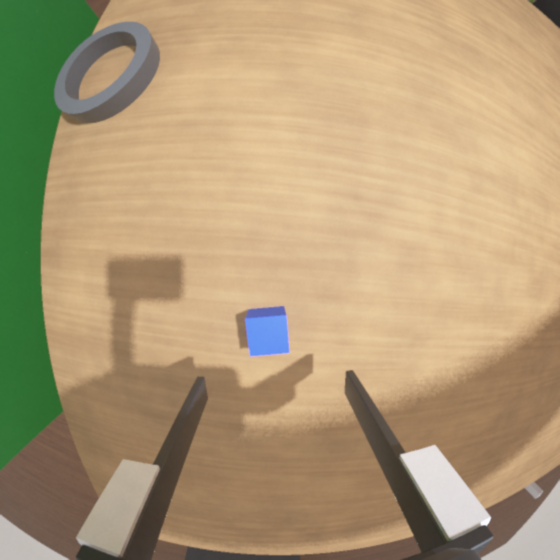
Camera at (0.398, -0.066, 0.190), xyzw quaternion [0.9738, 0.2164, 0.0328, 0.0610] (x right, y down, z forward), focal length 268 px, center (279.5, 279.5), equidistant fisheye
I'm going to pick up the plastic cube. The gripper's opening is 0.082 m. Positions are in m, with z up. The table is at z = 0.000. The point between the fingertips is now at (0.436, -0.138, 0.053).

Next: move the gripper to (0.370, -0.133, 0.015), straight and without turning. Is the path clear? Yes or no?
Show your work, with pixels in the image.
Path of the gripper's tip: (275, 387) to (191, 315)
Height above the table: 0.053 m to 0.015 m
After 0.054 m, a finger hits the plastic cube at (276, 344).
Answer: No
